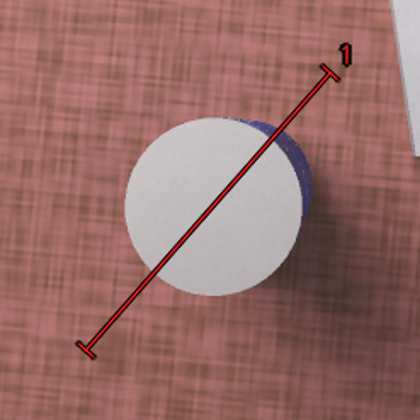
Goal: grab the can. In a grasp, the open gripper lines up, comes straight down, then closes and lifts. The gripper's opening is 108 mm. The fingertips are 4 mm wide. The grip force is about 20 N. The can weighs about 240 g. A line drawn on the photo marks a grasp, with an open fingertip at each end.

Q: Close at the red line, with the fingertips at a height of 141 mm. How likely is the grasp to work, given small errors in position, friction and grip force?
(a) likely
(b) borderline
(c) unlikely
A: c
